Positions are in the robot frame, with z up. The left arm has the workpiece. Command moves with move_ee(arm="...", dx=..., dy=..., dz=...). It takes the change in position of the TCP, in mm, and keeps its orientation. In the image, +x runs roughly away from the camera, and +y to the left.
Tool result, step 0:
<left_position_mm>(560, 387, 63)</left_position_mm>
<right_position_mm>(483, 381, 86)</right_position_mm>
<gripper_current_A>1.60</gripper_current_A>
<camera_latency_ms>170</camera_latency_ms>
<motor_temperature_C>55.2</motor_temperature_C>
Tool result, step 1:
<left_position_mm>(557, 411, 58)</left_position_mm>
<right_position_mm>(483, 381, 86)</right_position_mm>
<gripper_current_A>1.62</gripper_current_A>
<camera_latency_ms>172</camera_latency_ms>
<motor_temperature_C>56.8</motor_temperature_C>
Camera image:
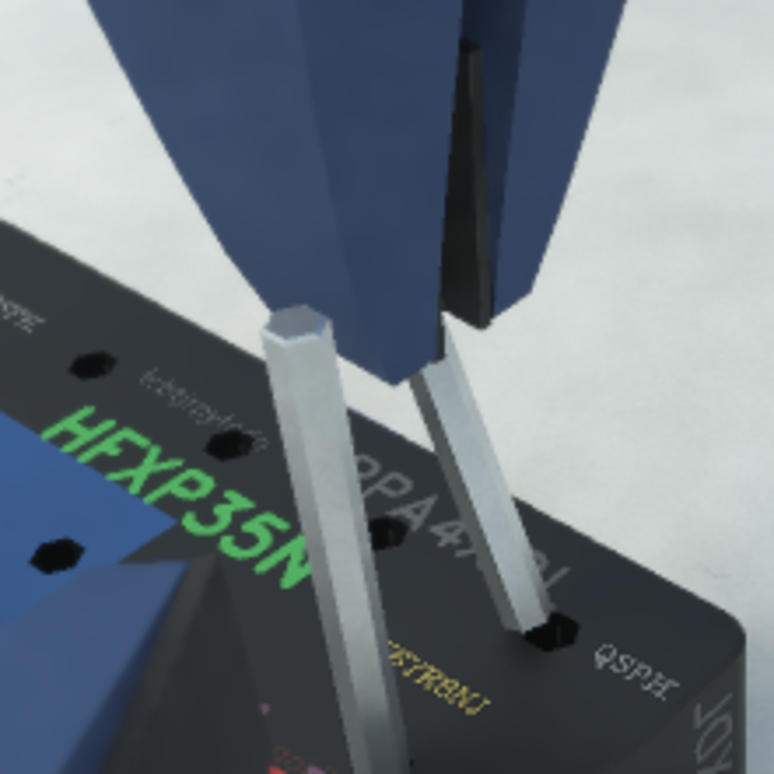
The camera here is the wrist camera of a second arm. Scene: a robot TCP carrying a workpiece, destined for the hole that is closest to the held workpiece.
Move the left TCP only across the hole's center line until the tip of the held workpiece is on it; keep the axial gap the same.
move_ee(arm="left", dx=0, dy=-2, dz=0)
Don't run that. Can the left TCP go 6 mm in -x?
move_ee(arm="left", dx=-6, dy=0, dz=0)
